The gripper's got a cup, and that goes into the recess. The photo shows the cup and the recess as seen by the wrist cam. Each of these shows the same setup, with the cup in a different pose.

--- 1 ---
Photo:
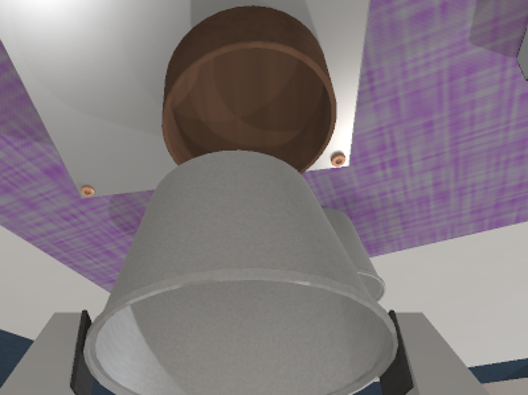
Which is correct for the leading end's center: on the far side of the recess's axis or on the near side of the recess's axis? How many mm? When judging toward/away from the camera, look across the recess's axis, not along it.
far side, 4.4 mm

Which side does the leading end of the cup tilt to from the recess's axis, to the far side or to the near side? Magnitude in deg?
0°

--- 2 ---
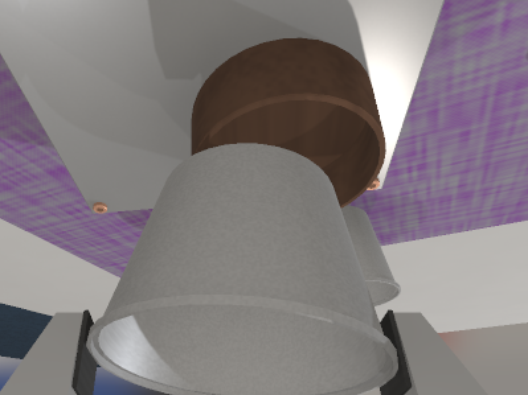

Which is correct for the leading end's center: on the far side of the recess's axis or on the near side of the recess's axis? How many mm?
near side, 3.9 mm

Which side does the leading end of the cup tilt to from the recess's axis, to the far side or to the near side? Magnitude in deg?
far side, 1°
